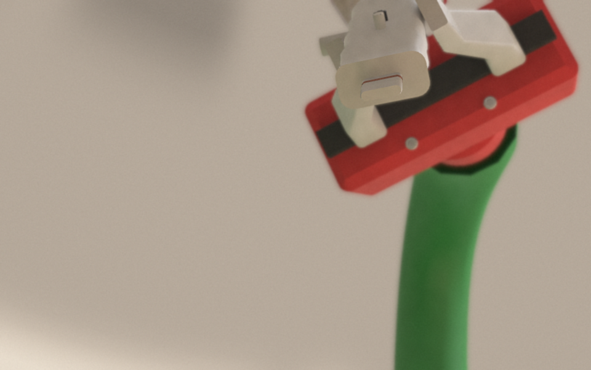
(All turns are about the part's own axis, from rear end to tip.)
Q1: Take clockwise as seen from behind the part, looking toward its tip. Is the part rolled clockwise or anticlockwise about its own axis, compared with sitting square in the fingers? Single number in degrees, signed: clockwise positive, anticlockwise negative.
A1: -17
